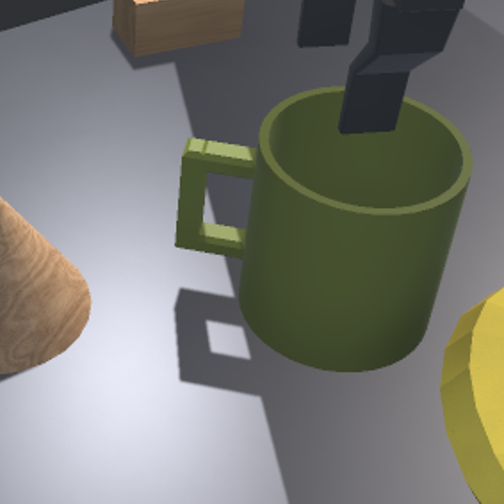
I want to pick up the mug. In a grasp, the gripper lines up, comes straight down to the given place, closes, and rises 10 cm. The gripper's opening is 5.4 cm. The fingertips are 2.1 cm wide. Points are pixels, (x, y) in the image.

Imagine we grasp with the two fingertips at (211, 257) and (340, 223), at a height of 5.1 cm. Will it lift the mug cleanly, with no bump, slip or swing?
Yes.
